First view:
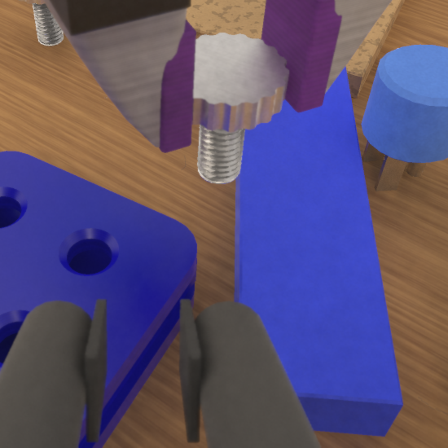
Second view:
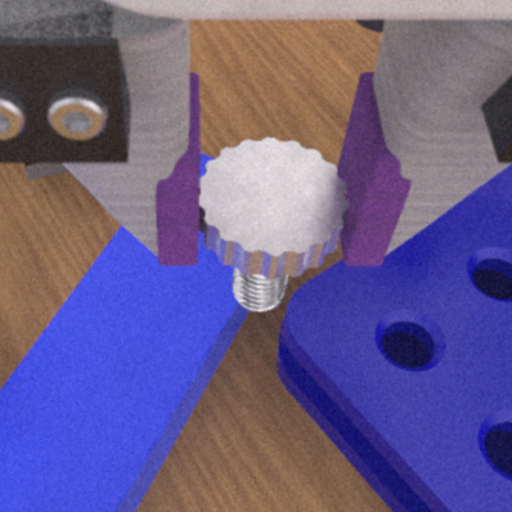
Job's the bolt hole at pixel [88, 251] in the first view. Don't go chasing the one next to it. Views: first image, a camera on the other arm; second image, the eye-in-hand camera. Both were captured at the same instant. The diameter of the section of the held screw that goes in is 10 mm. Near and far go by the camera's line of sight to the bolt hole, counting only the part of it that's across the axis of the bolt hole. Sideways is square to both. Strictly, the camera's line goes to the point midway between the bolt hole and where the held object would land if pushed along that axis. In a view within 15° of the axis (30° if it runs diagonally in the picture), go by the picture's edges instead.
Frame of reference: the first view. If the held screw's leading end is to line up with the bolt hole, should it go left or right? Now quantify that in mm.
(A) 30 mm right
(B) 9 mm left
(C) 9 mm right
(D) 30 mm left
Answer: D

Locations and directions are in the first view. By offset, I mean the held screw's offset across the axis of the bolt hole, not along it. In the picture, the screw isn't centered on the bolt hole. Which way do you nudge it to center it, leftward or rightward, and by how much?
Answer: Leftward, 30 mm

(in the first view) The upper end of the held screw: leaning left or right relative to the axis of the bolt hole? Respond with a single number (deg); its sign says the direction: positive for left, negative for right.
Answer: 0

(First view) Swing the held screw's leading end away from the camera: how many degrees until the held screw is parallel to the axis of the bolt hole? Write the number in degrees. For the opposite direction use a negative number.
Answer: 0

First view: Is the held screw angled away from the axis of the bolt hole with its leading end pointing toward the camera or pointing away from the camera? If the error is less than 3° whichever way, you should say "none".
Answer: none

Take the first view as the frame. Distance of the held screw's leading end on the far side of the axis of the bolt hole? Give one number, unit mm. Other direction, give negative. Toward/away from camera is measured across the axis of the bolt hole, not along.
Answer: 11

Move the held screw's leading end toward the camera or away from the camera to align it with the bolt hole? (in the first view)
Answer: Toward
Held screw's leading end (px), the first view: (218, 170)
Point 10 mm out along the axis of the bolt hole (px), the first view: (85, 223)
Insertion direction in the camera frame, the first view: [0.01, 0.67, 0.74]
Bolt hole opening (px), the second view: (410, 339)
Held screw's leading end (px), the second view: (258, 290)
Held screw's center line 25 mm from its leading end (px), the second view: (270, 207)
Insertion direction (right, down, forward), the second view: [0.00, 0.58, 0.82]
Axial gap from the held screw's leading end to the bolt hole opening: 16 mm
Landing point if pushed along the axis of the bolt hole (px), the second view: (251, 331)
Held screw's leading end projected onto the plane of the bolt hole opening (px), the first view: (214, 215)
